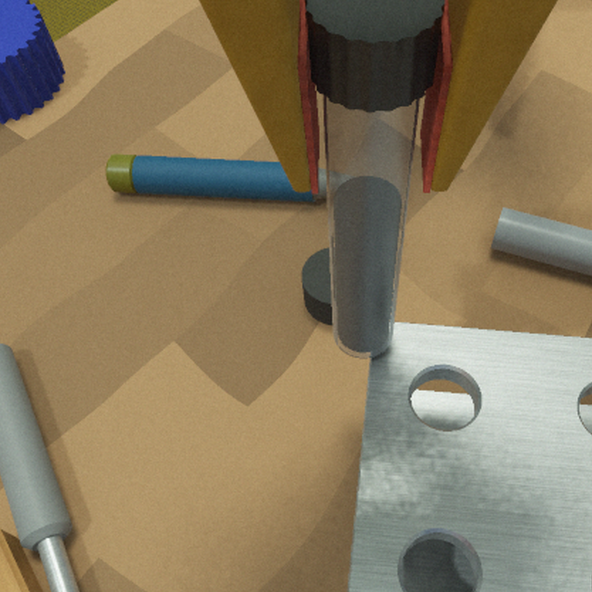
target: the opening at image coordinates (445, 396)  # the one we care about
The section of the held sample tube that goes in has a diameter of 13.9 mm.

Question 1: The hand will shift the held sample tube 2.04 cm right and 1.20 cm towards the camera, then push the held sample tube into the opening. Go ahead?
Yes. It's already straight, so go ahead.
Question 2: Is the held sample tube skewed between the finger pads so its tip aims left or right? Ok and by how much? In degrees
left, 1 degree
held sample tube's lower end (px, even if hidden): (362, 334)
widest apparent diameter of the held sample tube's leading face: 54 px
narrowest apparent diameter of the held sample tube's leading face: 46 px
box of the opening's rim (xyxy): [411, 367, 478, 428]
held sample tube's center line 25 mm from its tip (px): (365, 270)
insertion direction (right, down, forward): [0.00, 0.51, 0.86]
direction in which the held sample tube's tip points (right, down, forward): [-0.01, 0.50, 0.86]
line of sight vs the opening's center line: 26 degrees
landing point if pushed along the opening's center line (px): (362, 338)
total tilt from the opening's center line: 0 degrees
